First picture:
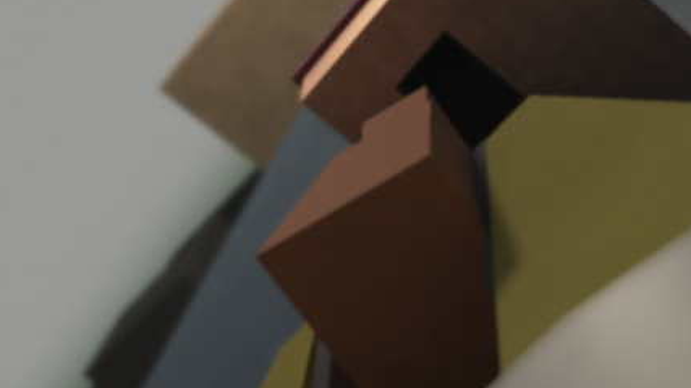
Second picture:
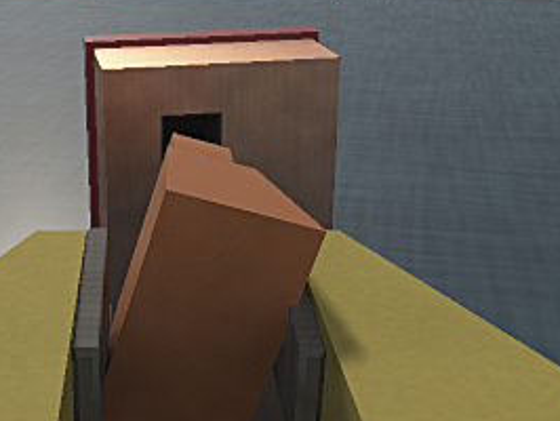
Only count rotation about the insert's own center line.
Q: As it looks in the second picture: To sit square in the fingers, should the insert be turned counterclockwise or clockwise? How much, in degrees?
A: Counterclockwise, 16°
